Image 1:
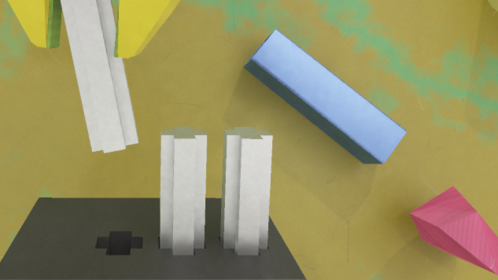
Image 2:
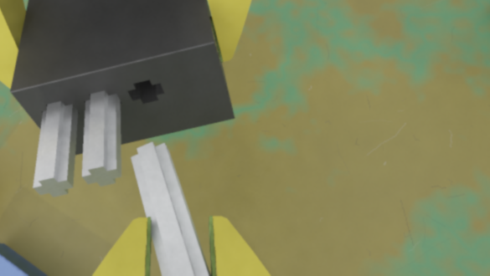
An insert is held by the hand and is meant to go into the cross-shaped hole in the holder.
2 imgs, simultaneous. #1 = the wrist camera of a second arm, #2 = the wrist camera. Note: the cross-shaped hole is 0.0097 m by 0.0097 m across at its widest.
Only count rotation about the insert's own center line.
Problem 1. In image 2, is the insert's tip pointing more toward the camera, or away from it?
Away
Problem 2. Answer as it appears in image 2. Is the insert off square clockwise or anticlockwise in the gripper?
Anticlockwise
